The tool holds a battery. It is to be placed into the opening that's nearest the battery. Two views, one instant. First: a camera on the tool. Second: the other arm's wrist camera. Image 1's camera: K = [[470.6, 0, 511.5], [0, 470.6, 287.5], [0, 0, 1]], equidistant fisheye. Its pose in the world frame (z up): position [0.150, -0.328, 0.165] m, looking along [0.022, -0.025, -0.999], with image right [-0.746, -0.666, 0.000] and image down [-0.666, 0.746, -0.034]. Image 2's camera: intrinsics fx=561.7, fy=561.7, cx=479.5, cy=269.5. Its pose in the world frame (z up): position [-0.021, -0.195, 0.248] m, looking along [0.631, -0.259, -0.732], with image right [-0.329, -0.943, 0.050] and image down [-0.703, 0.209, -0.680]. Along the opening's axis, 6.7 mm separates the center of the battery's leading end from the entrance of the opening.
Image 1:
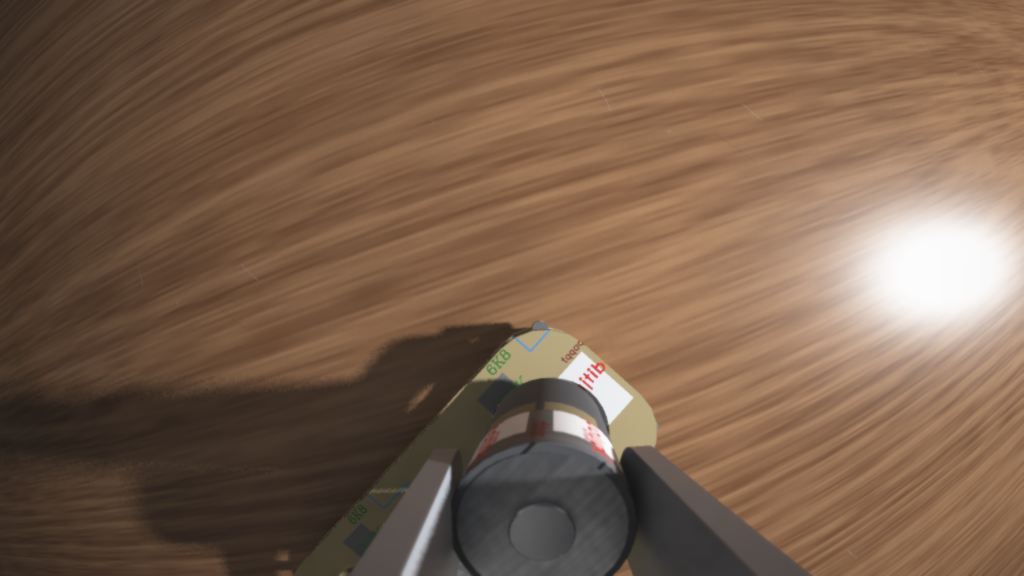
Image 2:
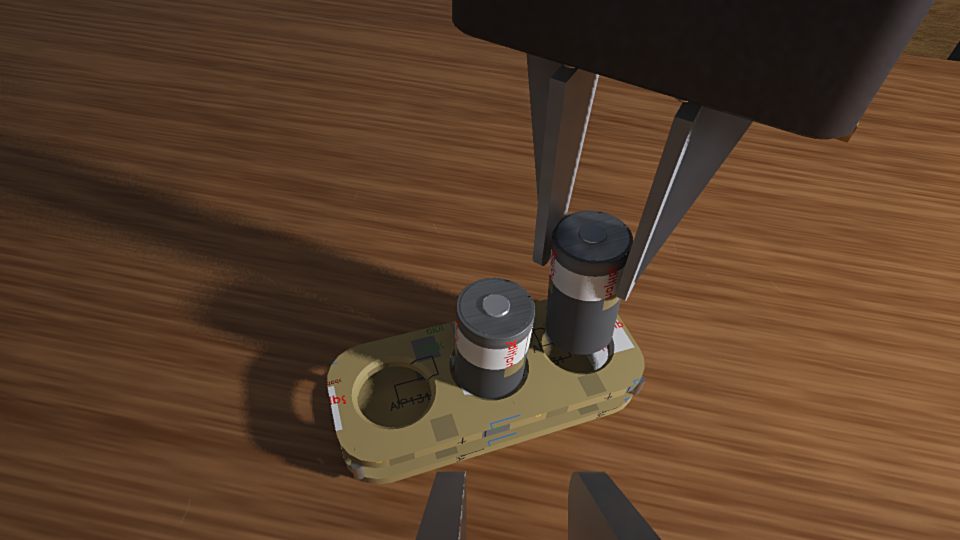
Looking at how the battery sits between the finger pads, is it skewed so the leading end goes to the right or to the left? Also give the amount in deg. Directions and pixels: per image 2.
5° right

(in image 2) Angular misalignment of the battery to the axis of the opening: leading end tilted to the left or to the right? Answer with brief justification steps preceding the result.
Leading end at [579, 327]
50 mm back along its center line: [589, 254]
If it were straight, that would be at [600, 256]
The difference has a component of 10.6 px to the left
At about 2.39 px/mm, that's 10.6 / 2.39 = 4.4 mm
Its tail end leans asin(4.4 / 50) = 5° that way, so its leading end points to the right
=> Right

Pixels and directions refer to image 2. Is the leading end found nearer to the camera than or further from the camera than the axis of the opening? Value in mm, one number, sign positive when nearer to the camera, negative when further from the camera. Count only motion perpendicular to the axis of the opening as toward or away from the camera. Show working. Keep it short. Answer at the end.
Image 2: leading end at [579, 327], opening at [576, 341]
Image 1: leading end at [547, 431], opening at [549, 436]
Let g be the gap along the axis, d the offset away from image 2's camera, and s the offset to the right in image 2
s ≈ -0.6 mm
In image 2 it looks 7.0 mm out along the axis: 0.61 g + 0.79 d = 7.0
In image 1 it looks -1.6 mm out along the axis: 0.29 g - 0.95 d + 0.11 s = -1.6
Solving: g = 6.7 mm, d = 3.7 mm
=> -3.7
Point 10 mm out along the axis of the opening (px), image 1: [552, 446]
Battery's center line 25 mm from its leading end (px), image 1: [546, 460]
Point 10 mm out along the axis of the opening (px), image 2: [579, 329]
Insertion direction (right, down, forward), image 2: [-0.05, 0.68, 0.73]
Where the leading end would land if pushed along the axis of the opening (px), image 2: [576, 335]
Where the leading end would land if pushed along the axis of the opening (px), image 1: [545, 426]

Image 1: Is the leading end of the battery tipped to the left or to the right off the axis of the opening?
Right
